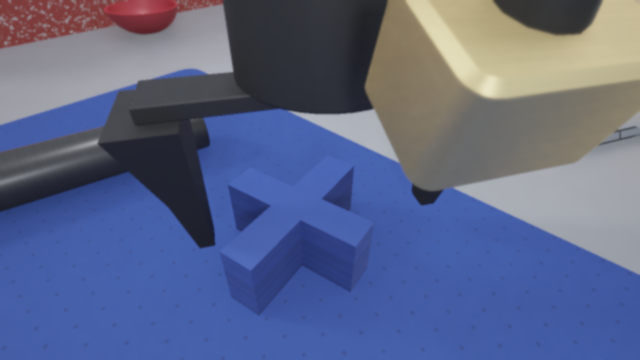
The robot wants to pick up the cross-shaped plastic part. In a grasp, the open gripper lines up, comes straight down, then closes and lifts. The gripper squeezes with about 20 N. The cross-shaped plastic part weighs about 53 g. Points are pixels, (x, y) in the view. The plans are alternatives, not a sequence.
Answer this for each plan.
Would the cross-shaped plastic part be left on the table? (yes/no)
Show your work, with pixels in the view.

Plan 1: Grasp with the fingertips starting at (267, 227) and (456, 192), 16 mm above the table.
Way in: a finger hits the cross-shaped plastic part at (264, 202).
Answer: yes

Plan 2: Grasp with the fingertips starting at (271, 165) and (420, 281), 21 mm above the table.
Way in: clear.
The fingers overlap it by 9 mm from their tips.
Width at the pads: 46 mm
Once gripped, the pads press on it about 15° from head-on.
Weight: about 53 g
Center of mass: (297, 226), 16 mm horizontally from the middle of where it's gripped
The pads can hold that.
Answer: no
